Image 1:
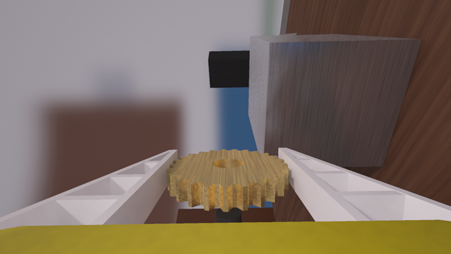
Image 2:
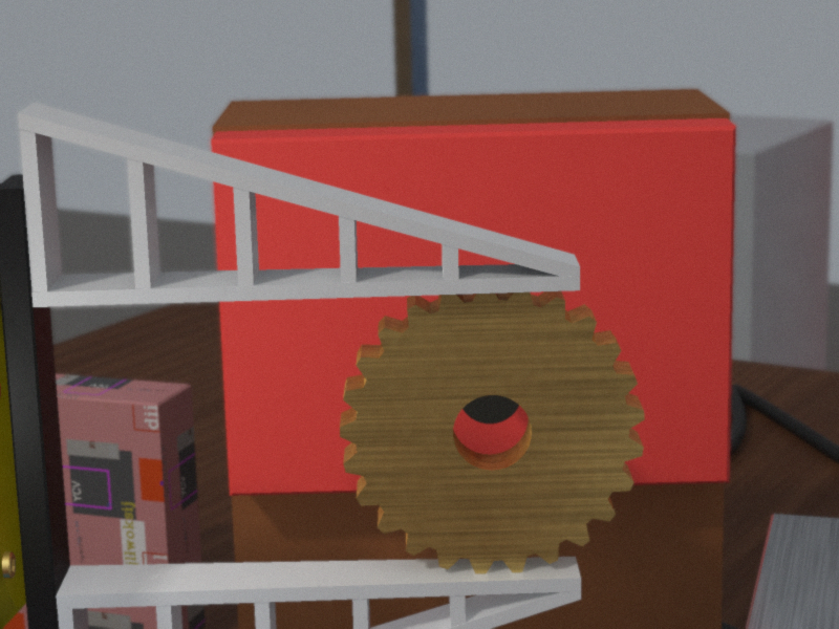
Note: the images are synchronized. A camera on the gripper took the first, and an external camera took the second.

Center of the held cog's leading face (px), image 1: [227, 181]
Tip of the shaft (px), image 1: [228, 212]
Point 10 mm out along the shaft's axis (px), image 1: [228, 194]
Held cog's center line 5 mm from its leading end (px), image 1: [227, 172]
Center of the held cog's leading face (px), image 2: [489, 417]
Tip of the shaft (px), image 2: [490, 393]
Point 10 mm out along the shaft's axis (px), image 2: [492, 407]
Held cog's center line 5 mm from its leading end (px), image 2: [491, 425]
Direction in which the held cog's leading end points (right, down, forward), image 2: [0.00, -0.24, 0.97]
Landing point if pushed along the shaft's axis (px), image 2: [486, 393]
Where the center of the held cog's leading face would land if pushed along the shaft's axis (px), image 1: [228, 213]
